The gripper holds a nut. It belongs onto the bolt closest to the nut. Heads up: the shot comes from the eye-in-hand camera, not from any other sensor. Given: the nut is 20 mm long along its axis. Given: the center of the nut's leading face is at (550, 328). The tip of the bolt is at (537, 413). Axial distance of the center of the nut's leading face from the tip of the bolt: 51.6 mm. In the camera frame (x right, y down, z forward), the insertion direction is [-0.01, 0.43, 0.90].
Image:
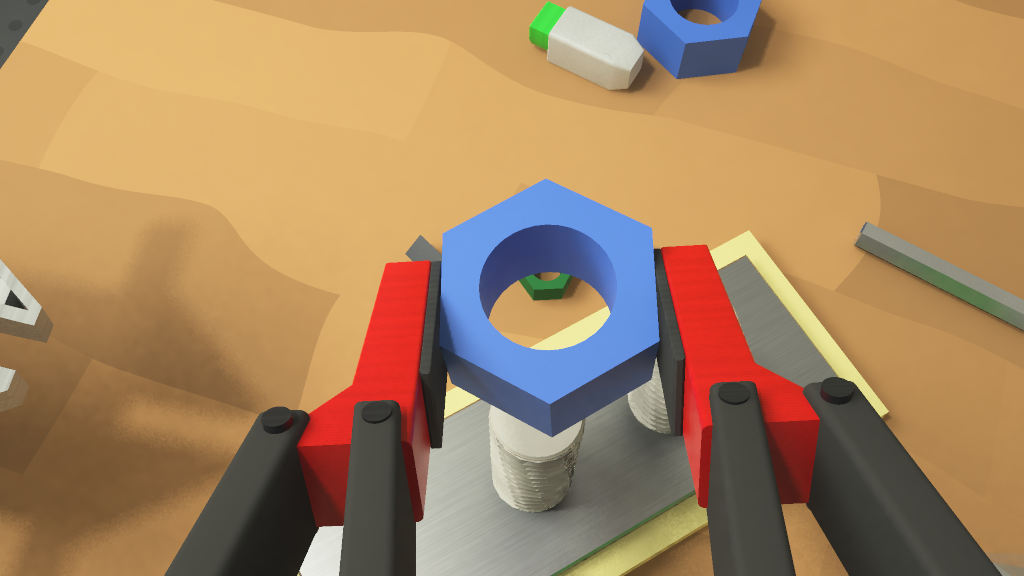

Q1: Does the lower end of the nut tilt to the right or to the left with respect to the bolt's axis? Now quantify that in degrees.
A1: right, 3.4°
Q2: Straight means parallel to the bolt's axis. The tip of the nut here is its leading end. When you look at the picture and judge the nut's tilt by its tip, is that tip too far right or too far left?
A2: The tip is too far right.
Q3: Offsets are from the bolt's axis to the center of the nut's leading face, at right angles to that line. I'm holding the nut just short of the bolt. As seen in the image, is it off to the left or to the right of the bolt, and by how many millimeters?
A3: To the right, 0.9 mm
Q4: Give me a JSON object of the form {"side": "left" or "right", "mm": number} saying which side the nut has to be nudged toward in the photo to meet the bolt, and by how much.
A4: {"side": "left", "mm": 0.9}
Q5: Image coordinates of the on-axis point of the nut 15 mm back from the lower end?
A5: (548, 297)
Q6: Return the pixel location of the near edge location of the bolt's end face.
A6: (533, 456)
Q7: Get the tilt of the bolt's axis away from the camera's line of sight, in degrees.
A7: 18.8°
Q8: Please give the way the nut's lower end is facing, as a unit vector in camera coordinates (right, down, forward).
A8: [0.05, 0.42, 0.91]
